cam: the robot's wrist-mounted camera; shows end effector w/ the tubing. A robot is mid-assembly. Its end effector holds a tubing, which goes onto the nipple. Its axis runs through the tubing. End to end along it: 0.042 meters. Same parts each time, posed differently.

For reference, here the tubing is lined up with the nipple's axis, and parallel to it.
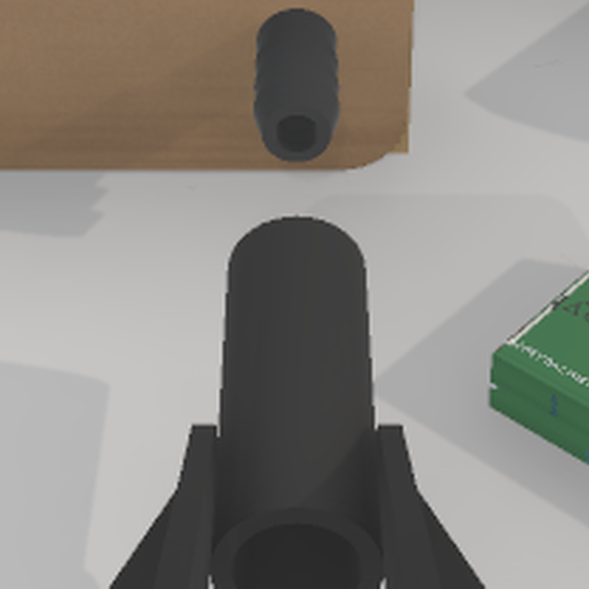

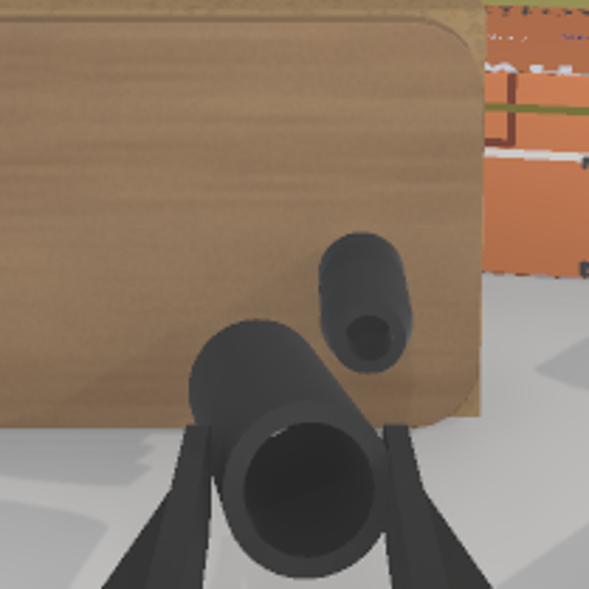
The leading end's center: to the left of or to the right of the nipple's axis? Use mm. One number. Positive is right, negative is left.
-13.3
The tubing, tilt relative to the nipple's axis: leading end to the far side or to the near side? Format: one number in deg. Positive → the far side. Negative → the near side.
11
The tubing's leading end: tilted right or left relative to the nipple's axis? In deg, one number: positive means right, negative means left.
-8
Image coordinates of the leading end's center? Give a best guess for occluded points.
(256, 387)
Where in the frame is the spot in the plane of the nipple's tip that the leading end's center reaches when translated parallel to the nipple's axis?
(257, 363)

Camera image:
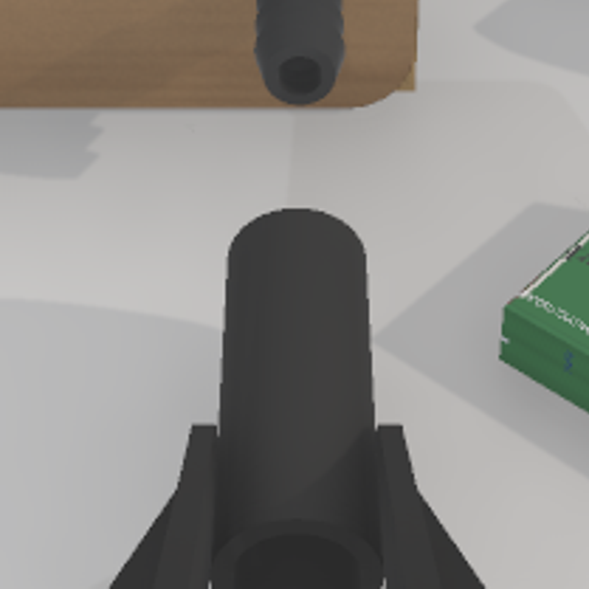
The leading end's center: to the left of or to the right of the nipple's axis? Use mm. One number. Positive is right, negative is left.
-0.4
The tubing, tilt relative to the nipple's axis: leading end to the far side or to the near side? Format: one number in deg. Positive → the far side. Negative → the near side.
0
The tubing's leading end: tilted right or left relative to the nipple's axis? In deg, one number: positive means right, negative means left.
0
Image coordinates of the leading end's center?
(296, 260)
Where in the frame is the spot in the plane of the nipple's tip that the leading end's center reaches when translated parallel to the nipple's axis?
(296, 132)

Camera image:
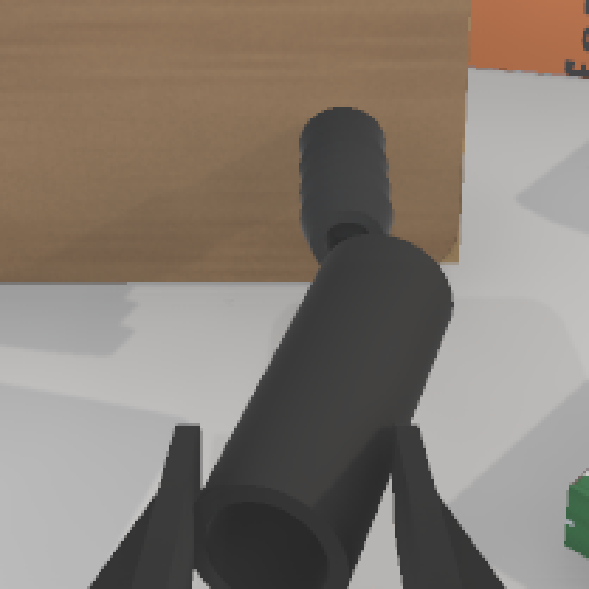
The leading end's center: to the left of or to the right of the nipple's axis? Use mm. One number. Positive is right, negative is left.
3.9
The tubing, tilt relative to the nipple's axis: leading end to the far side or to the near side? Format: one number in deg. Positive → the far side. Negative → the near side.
2
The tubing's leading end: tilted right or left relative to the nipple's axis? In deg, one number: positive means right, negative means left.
18
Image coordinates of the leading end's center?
(385, 292)
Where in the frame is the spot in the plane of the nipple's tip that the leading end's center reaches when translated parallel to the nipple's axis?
(381, 242)

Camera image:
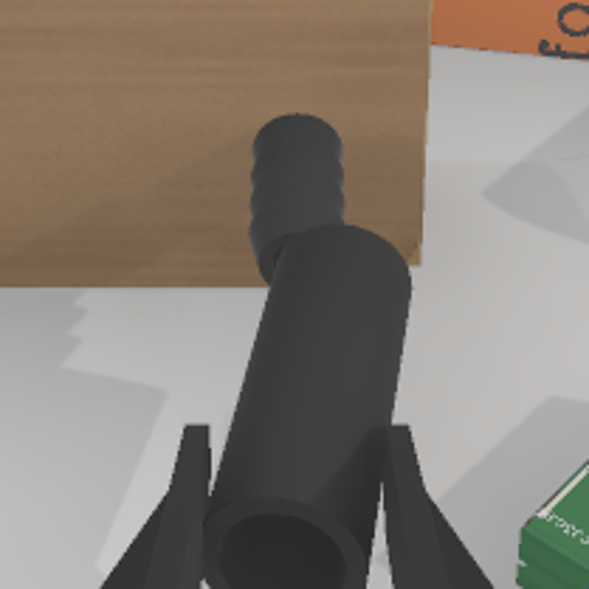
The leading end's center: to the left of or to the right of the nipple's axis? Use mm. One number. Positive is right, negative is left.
5.2
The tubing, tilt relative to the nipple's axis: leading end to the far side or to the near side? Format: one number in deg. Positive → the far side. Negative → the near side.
2
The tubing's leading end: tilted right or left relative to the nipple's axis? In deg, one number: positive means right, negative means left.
9
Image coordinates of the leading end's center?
(343, 280)
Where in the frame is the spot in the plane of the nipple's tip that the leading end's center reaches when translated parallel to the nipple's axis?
(343, 272)

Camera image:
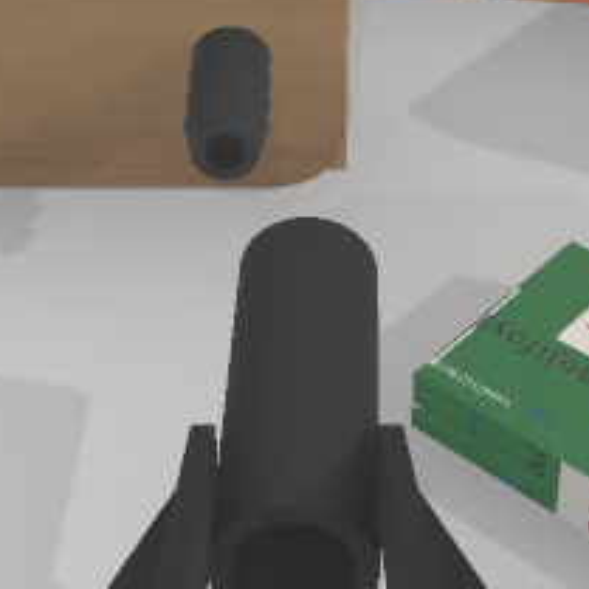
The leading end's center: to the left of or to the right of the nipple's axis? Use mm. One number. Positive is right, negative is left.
10.4
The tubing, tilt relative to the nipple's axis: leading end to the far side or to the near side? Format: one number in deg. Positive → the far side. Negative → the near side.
0
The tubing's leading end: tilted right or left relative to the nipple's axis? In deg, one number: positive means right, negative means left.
2
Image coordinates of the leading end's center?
(308, 271)
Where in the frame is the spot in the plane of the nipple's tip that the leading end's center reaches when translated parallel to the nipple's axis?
(307, 137)

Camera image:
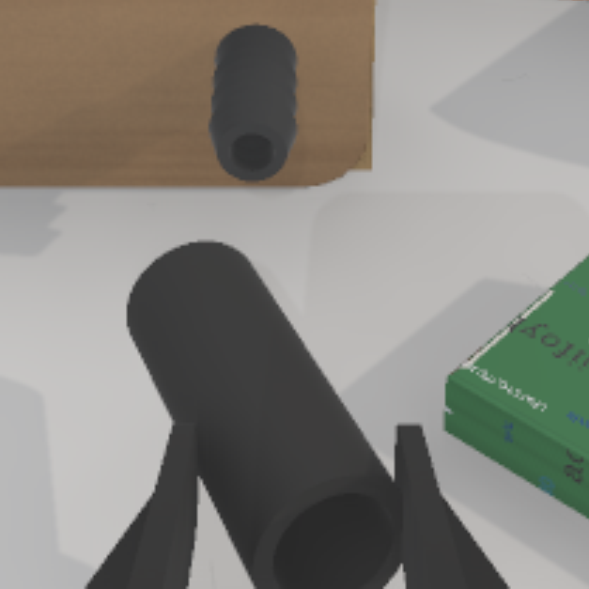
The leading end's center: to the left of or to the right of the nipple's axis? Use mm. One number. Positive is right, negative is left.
-5.9
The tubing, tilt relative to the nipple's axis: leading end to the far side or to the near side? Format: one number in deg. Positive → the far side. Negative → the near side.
8
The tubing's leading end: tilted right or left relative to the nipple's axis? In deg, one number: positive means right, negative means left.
-21
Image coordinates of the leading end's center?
(192, 301)
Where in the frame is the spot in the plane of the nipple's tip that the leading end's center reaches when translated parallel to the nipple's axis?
(204, 167)

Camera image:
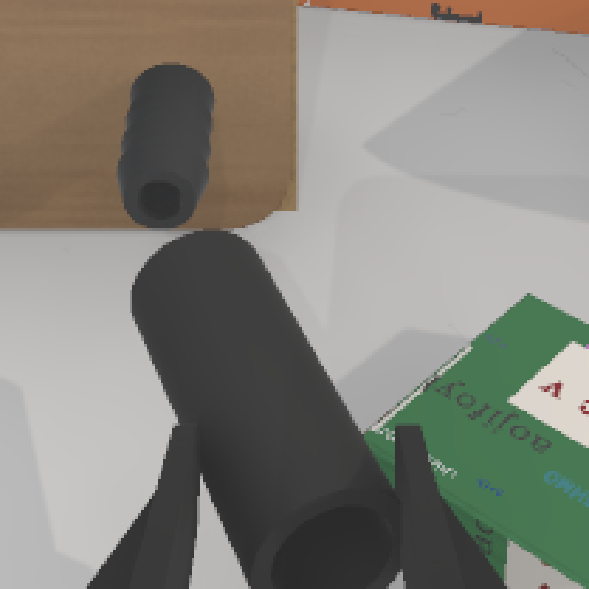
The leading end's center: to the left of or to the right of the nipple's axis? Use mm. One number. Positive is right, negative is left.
5.4
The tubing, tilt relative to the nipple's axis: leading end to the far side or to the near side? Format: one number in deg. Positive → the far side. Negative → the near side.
5
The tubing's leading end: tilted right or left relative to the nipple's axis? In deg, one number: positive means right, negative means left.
-20
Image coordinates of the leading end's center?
(197, 287)
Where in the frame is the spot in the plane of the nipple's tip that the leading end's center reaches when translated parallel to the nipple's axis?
(204, 202)
